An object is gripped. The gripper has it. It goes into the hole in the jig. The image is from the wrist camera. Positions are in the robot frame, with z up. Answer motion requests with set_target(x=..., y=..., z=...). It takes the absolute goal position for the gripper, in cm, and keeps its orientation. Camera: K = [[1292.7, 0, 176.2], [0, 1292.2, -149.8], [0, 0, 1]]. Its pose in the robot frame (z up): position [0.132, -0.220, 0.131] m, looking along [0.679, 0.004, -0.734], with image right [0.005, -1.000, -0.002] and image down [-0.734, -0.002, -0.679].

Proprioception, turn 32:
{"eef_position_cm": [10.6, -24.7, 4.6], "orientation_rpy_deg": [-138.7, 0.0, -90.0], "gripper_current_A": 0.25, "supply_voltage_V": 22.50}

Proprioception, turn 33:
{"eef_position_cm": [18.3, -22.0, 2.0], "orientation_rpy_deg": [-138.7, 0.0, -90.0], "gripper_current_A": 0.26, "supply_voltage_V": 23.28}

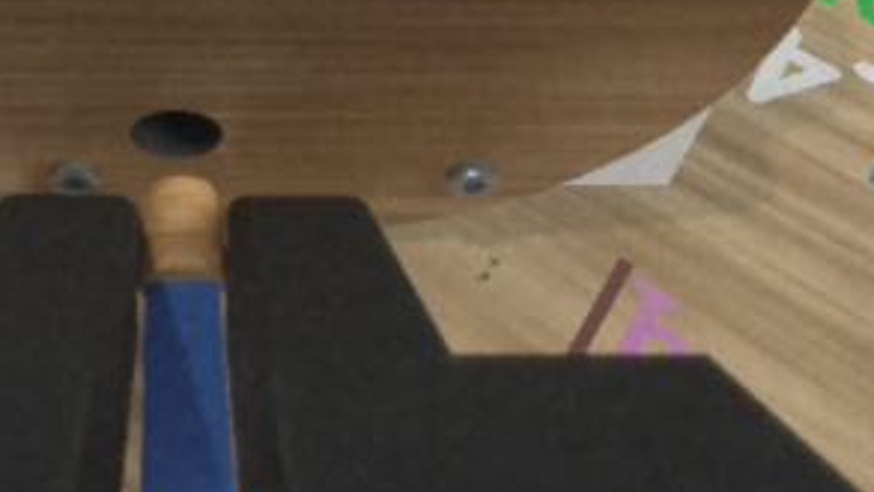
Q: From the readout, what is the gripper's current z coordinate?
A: 2.0 cm

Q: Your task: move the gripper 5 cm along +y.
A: set_target(x=18.3, y=-17.0, z=2.0)

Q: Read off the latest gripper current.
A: 0.26 A

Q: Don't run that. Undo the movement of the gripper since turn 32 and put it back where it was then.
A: set_target(x=10.6, y=-24.7, z=4.6)

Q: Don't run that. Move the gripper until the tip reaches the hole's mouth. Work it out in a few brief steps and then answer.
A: Now at [18.3, -22.0, 2.0]
Move by [0.5, 0.0, 0.1]
x: 18.3 + 0.5 = 18.8
y: -22.0 + 0.0 = -22.0
z: 2.0 + 0.1 = 2.1
Answer: set_target(x=18.8, y=-22.0, z=2.1)
